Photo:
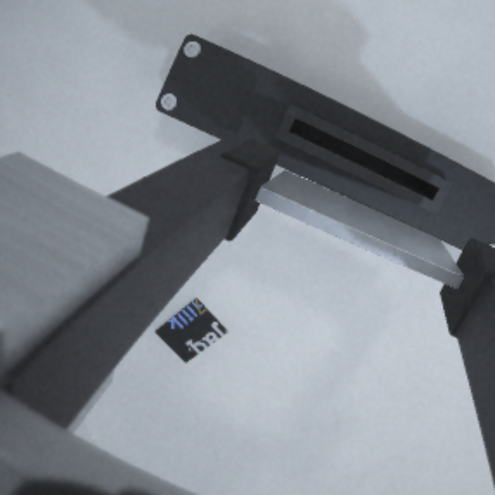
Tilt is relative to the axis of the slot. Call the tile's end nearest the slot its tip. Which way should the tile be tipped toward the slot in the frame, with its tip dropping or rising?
rising
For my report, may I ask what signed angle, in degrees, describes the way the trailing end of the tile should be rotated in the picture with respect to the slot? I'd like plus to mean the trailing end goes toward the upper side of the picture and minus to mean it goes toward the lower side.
-4°
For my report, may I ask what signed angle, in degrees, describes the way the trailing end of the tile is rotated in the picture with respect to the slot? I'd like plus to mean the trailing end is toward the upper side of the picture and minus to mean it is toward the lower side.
+4°
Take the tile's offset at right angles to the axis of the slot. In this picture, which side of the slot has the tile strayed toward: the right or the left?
It has strayed toward the left.
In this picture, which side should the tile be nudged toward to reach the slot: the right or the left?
It should be nudged toward the right.
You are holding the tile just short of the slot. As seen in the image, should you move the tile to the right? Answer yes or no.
Yes
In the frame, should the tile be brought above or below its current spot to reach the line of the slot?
Above
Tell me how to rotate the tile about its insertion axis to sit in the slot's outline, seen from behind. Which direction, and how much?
Clockwise, 2 degrees
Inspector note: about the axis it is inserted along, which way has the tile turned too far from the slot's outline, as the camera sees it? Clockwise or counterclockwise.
counterclockwise
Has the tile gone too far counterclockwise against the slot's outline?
Yes
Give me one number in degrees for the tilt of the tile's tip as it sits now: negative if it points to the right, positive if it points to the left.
-7°
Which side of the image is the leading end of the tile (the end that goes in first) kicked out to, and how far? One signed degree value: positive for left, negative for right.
-7°
